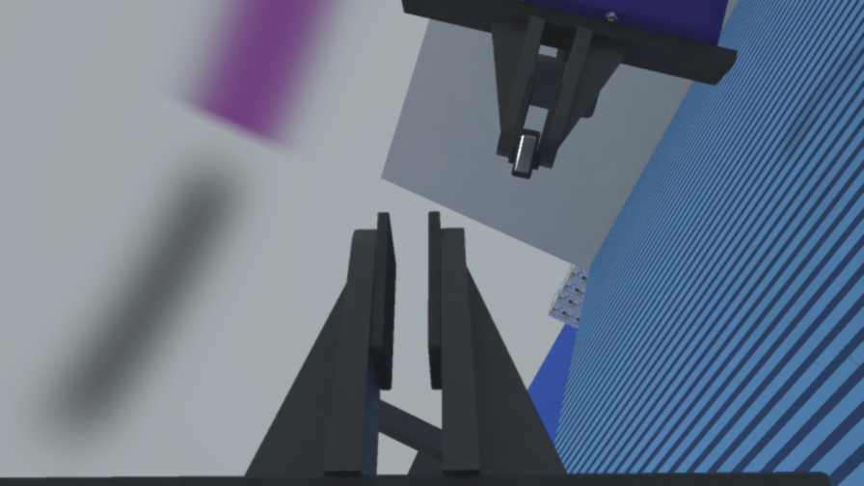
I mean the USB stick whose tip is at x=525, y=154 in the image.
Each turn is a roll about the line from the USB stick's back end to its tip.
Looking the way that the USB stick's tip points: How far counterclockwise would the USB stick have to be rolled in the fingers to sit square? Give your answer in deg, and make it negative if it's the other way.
3
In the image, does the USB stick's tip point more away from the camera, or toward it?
toward
